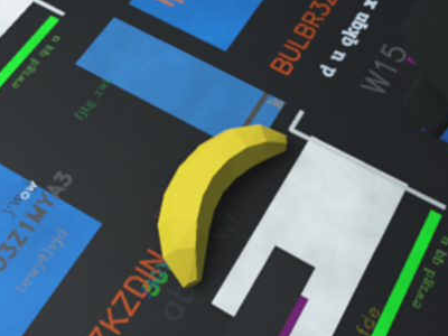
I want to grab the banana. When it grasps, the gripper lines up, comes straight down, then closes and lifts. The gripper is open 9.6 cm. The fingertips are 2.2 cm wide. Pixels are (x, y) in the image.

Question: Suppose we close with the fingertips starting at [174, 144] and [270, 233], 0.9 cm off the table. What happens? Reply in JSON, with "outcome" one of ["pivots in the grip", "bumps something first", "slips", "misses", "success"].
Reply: {"outcome": "success"}
